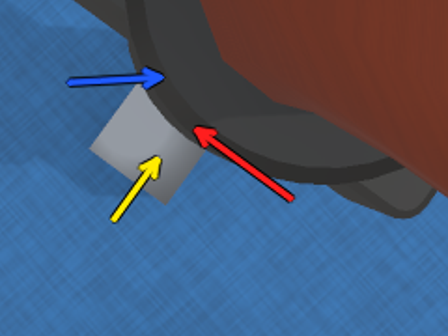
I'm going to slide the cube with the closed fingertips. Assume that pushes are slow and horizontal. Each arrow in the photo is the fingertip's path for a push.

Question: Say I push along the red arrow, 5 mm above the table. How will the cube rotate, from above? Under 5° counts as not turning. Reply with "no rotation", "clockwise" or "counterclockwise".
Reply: counterclockwise
